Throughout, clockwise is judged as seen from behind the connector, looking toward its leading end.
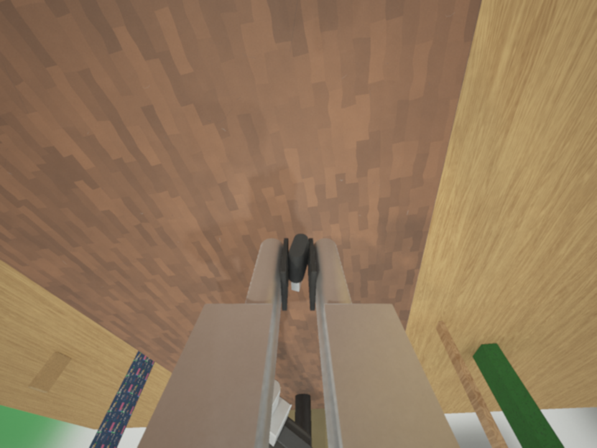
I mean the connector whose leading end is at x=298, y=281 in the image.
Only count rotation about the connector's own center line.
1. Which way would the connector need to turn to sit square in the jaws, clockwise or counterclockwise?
Counterclockwise
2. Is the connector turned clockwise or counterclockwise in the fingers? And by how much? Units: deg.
16 deg clockwise
